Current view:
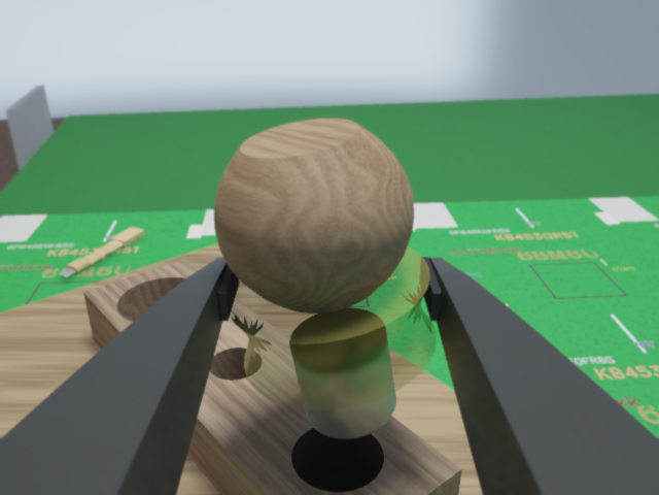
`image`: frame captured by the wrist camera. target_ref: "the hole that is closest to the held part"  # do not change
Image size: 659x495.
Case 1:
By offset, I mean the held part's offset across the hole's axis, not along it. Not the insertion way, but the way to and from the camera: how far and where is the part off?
5.8 mm too far from the camera
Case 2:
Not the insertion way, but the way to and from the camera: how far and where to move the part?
5.8 mm closer to the camera
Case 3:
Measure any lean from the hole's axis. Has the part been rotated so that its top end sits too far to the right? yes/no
no
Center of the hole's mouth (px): (337,455)
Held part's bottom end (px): (351,407)
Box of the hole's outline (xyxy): [291, 422, 383, 492]
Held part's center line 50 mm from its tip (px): (322,258)
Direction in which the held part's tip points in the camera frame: [0.16, 0.88, 0.44]
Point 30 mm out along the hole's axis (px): (338,373)
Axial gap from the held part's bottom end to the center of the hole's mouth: 13.4 mm
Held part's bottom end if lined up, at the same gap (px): (337,420)
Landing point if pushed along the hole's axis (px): (350,441)
